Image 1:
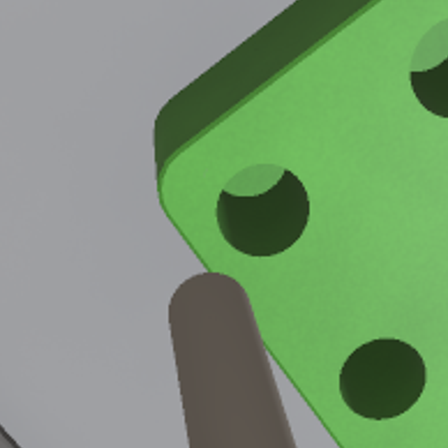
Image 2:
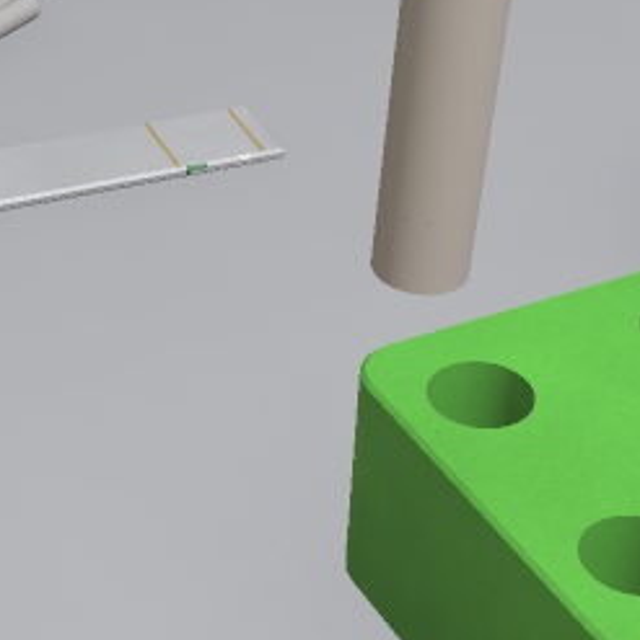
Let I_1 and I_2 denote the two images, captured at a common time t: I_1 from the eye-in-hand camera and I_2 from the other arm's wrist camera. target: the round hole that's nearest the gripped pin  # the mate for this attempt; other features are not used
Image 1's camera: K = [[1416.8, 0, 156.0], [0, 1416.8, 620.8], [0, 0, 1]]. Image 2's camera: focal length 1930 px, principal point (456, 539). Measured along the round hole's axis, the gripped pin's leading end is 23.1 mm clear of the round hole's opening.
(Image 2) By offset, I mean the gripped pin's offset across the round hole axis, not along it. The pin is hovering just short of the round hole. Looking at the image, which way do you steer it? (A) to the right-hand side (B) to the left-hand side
A
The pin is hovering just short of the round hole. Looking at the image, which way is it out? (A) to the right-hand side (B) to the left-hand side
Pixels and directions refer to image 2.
B
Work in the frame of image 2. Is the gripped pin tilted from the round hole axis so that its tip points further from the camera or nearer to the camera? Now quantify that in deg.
nearer, 1°
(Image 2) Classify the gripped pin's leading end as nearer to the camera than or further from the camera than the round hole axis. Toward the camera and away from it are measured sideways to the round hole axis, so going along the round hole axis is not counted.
nearer
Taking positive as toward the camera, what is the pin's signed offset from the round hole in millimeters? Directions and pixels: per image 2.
+7.3 mm
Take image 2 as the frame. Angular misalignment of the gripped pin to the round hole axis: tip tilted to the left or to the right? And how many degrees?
left, 2°
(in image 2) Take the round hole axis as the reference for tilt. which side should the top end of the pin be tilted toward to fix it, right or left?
left
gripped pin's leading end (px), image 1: (209, 313)
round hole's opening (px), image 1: (262, 211)
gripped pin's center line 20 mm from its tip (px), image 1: (222, 364)
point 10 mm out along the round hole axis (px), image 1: (268, 231)
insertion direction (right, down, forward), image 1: [-0.02, -0.53, 0.84]
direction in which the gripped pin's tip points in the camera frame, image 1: [-0.05, -0.52, 0.86]
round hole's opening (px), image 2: (480, 394)
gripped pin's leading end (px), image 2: (420, 267)
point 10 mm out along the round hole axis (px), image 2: (489, 330)
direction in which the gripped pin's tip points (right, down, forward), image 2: [-0.12, 0.75, 0.65]
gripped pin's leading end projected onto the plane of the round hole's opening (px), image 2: (405, 421)
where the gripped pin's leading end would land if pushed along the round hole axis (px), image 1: (202, 260)
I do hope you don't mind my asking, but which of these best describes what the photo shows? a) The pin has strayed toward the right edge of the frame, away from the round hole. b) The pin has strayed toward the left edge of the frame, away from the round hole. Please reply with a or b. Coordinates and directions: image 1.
b
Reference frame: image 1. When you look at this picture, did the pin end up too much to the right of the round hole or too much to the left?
left
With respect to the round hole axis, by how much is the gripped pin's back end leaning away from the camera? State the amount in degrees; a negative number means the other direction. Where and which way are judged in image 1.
-1
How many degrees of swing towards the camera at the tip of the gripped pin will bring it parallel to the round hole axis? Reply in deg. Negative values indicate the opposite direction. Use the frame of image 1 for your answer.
1
